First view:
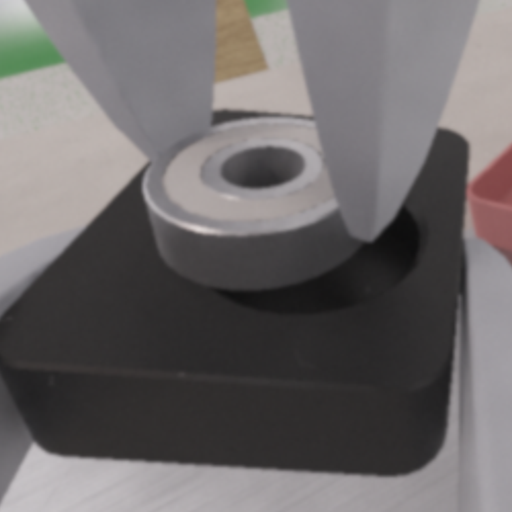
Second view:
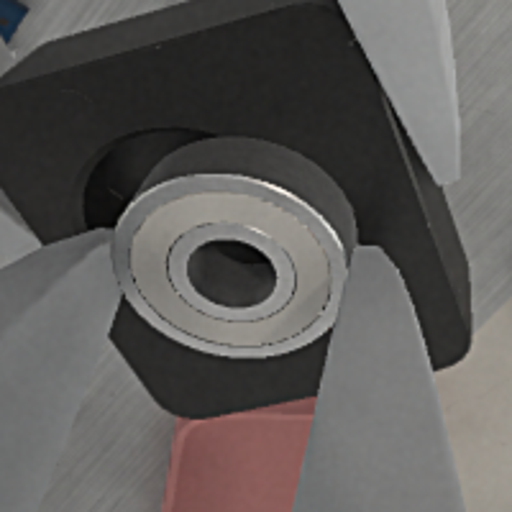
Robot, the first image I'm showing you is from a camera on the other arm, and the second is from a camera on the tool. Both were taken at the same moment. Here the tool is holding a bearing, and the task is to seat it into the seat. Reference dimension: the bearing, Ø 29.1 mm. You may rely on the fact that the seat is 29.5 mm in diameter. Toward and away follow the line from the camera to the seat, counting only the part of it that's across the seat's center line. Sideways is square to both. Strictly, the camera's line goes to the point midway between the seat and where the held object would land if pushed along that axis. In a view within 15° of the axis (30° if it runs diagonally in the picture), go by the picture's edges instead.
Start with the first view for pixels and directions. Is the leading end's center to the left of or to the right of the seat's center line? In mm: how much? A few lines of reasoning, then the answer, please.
Leading end at [270, 218], seat at [316, 231]
Gap along the axis ≈ 0.1 mm
Pushed straight in, it lands at [270, 219]
Its miss has a component of 44.8 px to the left
Scale that way ≈ 7.36 px/mm
Offset = 44.8 / 7.36 = 6.1 mm
Final answer: 6.1 mm left
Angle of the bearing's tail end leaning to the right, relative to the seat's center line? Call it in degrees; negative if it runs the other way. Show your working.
Leading end at [270, 218]
10 mm back along its center line: [263, 160]
If it were straight, that would be at [263, 160]
The difference has a component of 0.0 px to the right
At about 7.87 px/mm, that's 0.0 / 7.87 = 0.0 mm
Its tail end leans asin(0.0 / 10) = 0° that way
Final answer: 0
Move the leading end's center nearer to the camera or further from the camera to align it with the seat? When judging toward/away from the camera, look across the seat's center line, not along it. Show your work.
The first view: leading end at [270, 218], seat at [316, 231]
The second view: leading end at [248, 231], seat at [193, 232]
Let g be the gap along the axis, d the offset away from the first view's camera, and s the offset to the right in the first view
s ≈ -6.1 mm
In the first view it looks 2.5 mm out along the axis: 0.79 g + 0.62 d + 0.03 s = 2.5
In the second view it looks 6.3 mm across the axis (right is positive): 0.91 d - 0.42 s = 6.3
Solving: g = 0.2 mm, d = 4.1 mm
Final answer: Nearer
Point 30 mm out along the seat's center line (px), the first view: [301, 28]
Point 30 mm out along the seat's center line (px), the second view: [106, 409]
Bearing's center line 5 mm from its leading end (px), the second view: [239, 254]
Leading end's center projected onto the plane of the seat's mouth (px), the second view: [248, 231]
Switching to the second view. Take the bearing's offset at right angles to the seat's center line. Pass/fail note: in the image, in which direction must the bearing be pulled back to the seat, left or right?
Left
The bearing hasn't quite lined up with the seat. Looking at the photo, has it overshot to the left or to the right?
It has overshot to the right.
